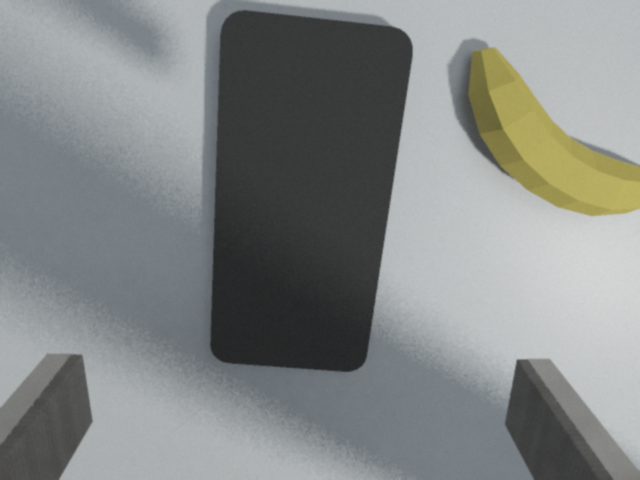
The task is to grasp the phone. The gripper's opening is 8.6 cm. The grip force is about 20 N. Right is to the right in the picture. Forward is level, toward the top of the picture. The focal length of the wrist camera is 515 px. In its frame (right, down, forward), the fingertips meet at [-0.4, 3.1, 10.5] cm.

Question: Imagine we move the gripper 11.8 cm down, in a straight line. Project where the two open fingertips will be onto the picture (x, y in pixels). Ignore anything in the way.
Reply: [201, 215] and [406, 218]

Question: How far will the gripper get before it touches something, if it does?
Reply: All the way
